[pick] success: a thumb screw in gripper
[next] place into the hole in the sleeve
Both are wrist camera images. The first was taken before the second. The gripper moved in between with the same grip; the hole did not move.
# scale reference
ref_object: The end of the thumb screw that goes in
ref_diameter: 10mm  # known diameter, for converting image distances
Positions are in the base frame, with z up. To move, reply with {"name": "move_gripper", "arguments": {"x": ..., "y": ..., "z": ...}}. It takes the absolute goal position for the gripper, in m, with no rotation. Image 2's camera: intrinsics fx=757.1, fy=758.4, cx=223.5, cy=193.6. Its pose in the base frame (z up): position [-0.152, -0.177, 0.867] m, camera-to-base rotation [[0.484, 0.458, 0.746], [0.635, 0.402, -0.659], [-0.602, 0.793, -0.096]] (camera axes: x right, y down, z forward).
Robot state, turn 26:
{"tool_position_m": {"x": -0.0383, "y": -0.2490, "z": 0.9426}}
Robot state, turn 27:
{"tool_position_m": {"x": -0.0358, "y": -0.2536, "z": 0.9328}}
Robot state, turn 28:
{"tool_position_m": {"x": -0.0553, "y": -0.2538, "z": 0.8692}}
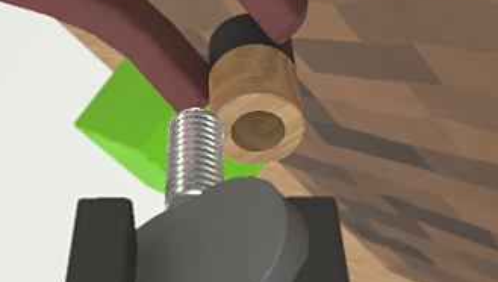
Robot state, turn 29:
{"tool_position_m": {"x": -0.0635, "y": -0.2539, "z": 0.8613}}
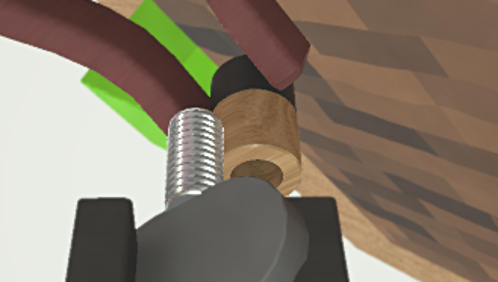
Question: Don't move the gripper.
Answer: {"name": "move_gripper", "arguments": {"x": -0.0635, "y": -0.2539, "z": 0.8613}}
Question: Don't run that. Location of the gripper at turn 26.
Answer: {"x": -0.0383, "y": -0.2490, "z": 0.9426}
